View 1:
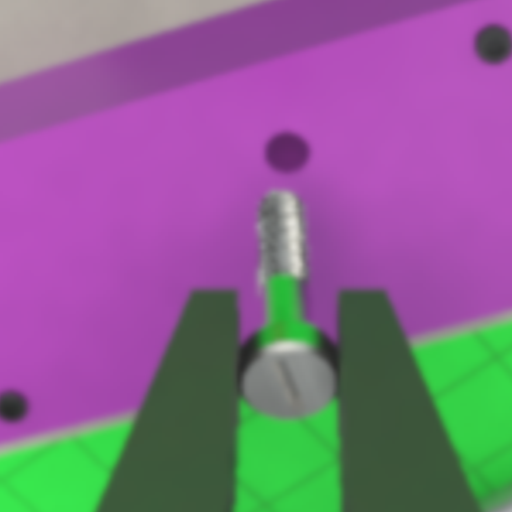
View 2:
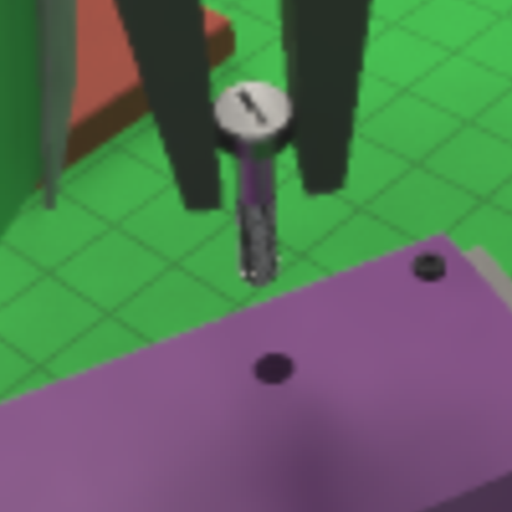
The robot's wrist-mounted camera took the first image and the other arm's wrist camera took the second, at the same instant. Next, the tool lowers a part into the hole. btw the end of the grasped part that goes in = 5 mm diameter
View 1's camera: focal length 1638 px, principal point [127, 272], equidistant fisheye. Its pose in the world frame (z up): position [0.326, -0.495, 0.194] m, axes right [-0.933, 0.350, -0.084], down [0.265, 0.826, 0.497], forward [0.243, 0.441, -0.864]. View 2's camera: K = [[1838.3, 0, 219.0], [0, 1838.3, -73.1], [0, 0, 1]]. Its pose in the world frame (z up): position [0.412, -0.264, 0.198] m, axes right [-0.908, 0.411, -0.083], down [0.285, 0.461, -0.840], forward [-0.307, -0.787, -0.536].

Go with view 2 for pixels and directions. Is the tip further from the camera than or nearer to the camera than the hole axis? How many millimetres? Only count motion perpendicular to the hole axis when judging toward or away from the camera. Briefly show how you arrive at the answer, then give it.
View 2: tip at [258, 271], hole at [273, 368]
View 1: tip at [280, 208], hole at [287, 152]
Let g be the gap along the axis, d the offset away from view 2's camera, and s the offset to the right in view 2
s ≈ -0.8 mm
In view 2 it looks 11.6 mm out along the axis: 0.7 g + 0.72 d = 11.6
In view 1 it looks 5.9 mm out along the axis: 0.43 g - 0.9 d + 0.06 s = 5.9
Solving: g = 15.7 mm, d = 0.9 mm
Answer: Further, 0.9 mm
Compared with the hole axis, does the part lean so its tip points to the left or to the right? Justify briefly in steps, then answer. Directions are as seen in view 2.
Tip at [258, 271]
20 mm back along its center line: [254, 159]
If it were straight, that would be at [246, 145]
The difference has a component of 6.7 px to the right
At about 8.6 px/mm, that's 6.7 / 8.6 = 0.8 mm
Its back end leans asin(0.8 / 20) = 2° that way, so its tip points to the left
Answer: Left
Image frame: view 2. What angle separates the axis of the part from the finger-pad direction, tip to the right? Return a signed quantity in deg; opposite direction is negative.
-2
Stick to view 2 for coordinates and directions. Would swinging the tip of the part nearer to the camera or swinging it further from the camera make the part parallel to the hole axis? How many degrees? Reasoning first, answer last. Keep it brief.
Tip at [258, 271]
20 mm back along its center line: [254, 159]
If it were straight, that would be at [246, 145]
The difference has a component of 13.9 px nearer to the camera
At about 5.5 px/mm, that's 13.9 / 5.5 = 2.5 mm
Its back end leans asin(2.5 / 20) = 7° that way, so its tip points further from the camera
Answer: Nearer, 7°
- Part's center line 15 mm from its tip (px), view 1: [285, 295]
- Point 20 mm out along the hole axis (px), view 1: [287, 236]
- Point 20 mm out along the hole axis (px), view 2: [262, 250]
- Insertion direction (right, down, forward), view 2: [0.08, 0.84, 0.54]
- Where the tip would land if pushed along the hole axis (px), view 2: [267, 363]
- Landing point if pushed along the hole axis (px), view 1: [280, 144]
